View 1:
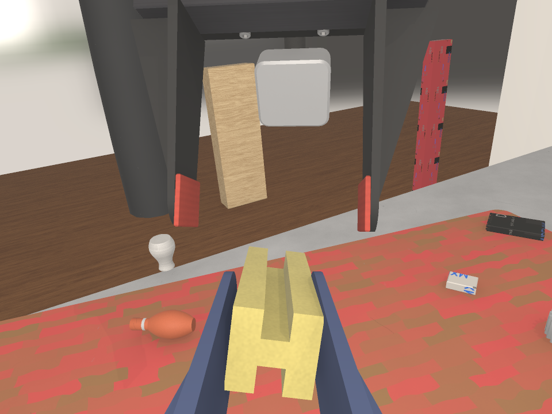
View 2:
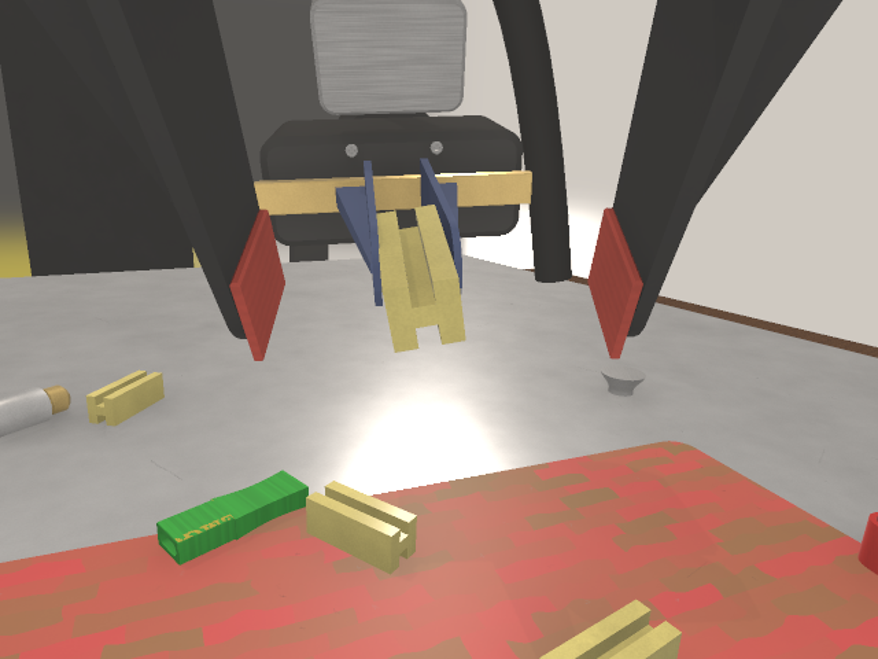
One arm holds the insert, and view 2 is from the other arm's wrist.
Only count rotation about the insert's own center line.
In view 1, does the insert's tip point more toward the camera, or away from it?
away
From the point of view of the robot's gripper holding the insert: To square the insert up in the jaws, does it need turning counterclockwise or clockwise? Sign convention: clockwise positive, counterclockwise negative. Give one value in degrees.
-7.1
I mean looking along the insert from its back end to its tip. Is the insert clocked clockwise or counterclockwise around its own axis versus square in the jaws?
clockwise
